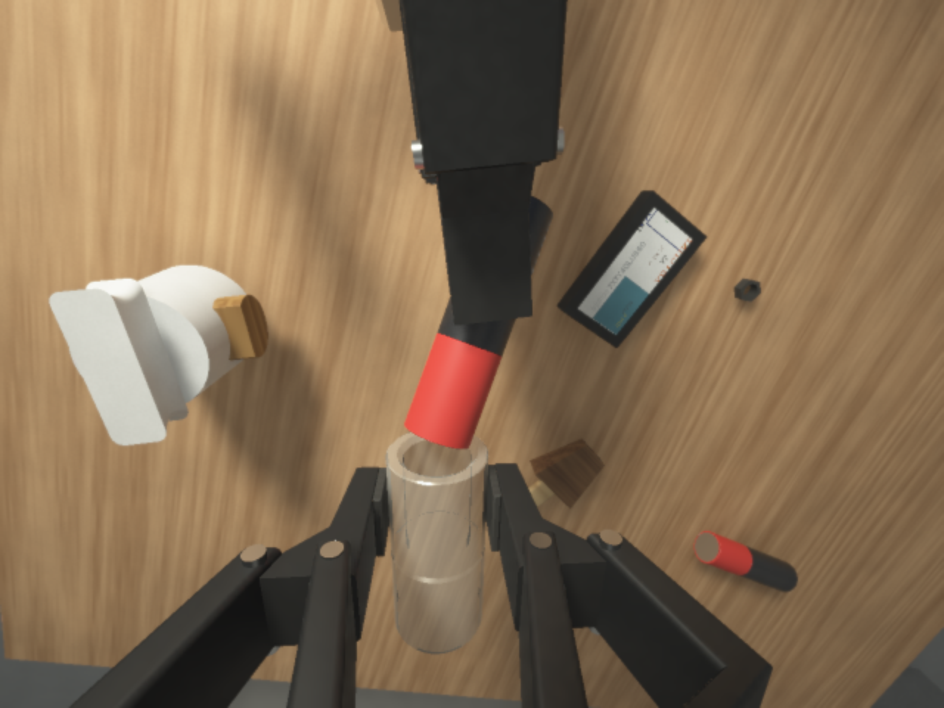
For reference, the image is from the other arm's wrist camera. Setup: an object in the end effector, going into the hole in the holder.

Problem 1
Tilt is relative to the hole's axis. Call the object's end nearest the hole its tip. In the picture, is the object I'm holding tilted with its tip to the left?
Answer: Yes

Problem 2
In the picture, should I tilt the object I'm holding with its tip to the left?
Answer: No

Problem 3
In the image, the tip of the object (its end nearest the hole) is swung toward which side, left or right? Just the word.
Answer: left

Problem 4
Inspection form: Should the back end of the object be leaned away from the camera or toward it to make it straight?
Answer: The back end should be leaned 18.0° toward the camera.

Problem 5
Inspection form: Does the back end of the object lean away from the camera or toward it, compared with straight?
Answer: The back end leans 18.0° away from the camera.

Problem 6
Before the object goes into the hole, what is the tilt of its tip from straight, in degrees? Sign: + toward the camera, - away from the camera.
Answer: +18.0°

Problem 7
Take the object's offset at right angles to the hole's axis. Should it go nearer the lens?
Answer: No

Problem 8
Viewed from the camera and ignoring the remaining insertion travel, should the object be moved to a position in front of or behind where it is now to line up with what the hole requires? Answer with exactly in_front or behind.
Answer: behind
